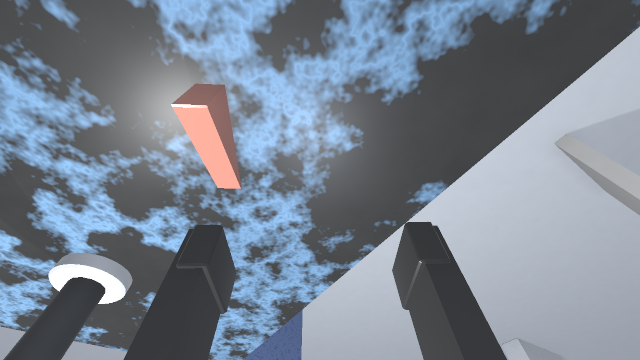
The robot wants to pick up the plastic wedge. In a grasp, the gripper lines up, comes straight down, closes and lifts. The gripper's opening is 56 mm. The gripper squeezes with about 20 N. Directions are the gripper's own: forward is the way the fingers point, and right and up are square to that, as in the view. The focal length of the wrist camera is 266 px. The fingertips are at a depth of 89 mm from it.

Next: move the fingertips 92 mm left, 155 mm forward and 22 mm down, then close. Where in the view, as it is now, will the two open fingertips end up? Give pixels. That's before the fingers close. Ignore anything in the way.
[171, 121] and [237, 120]

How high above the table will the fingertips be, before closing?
14 mm

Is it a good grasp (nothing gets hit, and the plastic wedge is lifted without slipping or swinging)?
Yes.
